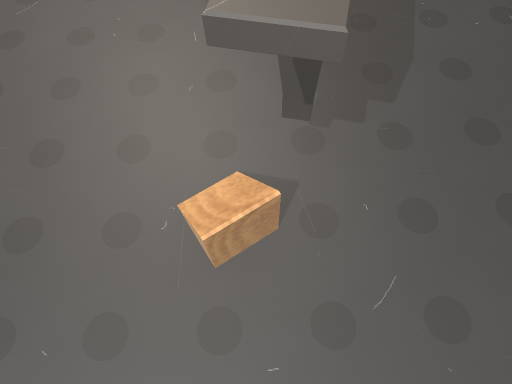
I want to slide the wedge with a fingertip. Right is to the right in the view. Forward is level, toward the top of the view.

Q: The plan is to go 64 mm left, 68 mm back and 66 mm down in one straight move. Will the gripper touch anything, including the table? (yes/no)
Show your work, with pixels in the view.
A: Path of the gripper's tip: (298, 107) to (171, 295)
Height above the table: 65 mm to -1 mm
After 45 mm, a finger hits the wedge at (252, 203).
Answer: yes
